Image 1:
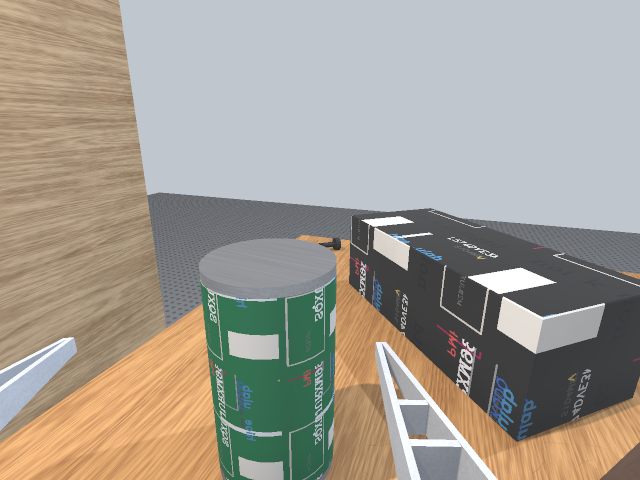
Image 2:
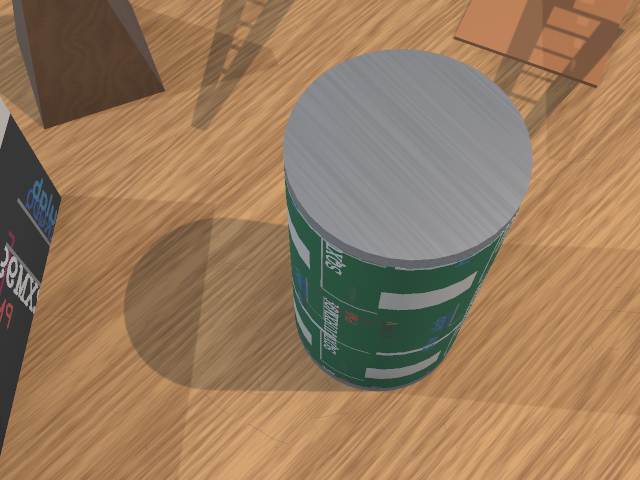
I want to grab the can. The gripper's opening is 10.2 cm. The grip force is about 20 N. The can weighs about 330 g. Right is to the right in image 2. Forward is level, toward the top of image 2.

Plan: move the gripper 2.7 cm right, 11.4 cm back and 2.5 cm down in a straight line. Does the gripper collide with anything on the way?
Yes
